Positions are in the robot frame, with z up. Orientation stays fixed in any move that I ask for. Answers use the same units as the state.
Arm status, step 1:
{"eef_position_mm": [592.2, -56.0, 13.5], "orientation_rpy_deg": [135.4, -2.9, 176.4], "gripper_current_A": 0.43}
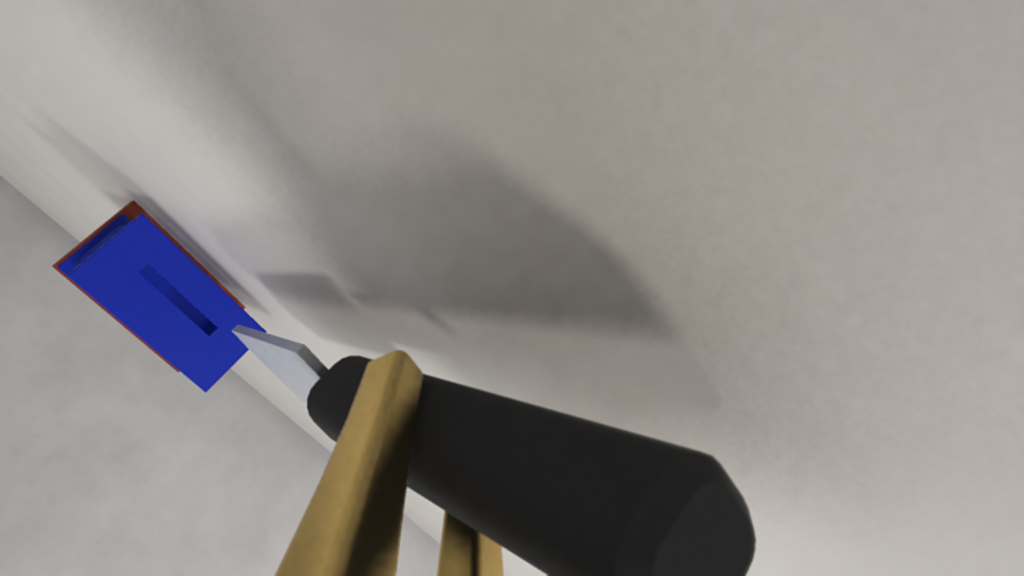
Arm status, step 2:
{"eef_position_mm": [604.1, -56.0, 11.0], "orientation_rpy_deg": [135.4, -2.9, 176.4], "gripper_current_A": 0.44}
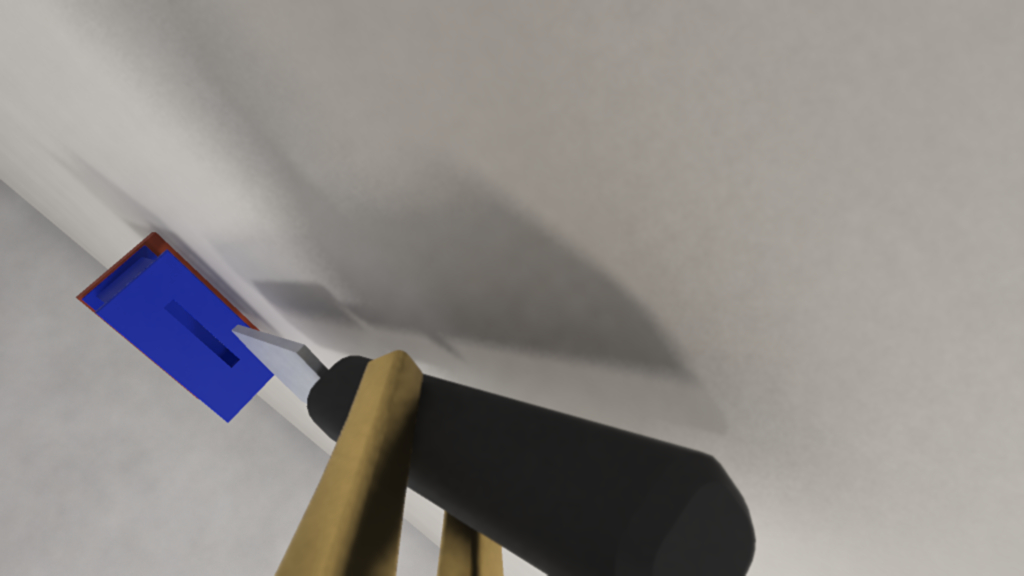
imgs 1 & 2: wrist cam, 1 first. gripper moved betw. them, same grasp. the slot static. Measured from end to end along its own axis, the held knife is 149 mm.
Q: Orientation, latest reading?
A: [135.4, -2.9, 176.4]
